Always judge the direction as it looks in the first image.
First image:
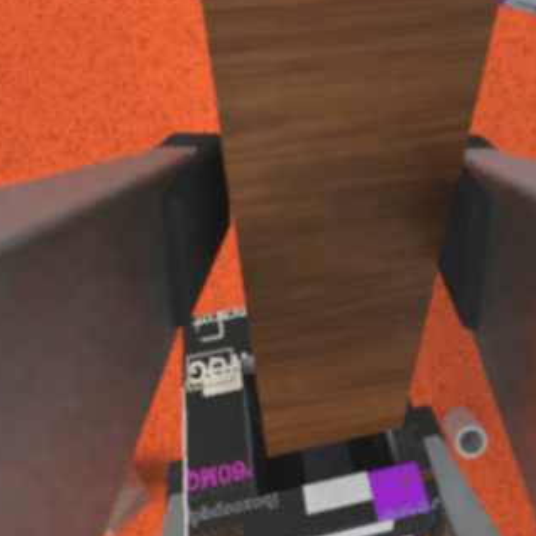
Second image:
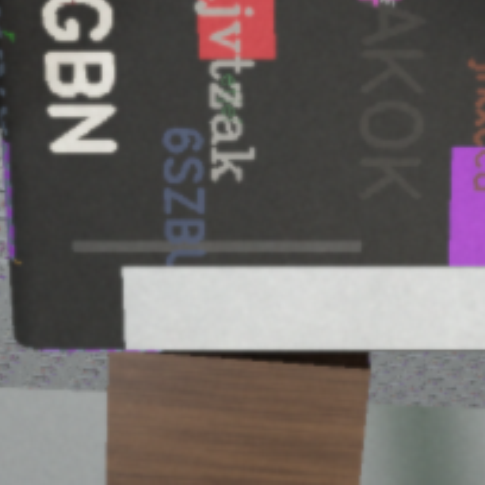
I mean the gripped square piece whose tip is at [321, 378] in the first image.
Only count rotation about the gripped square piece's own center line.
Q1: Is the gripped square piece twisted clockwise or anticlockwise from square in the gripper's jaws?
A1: anticlockwise
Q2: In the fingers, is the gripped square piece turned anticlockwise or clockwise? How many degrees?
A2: 13.0° anticlockwise
